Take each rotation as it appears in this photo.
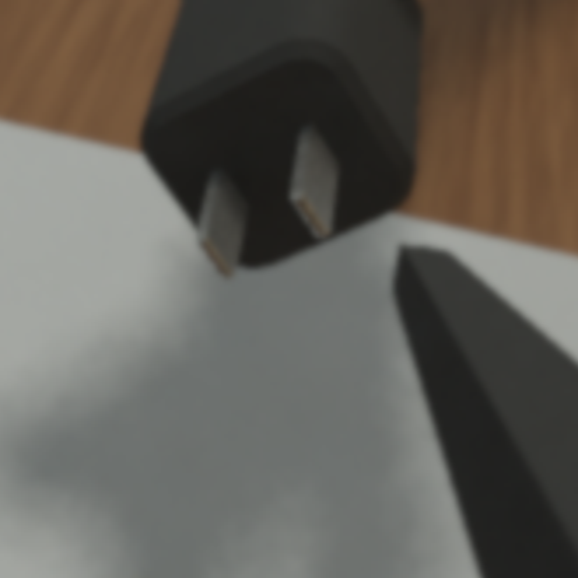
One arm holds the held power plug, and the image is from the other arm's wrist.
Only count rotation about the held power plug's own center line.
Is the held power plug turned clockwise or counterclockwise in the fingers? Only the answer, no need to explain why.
clockwise
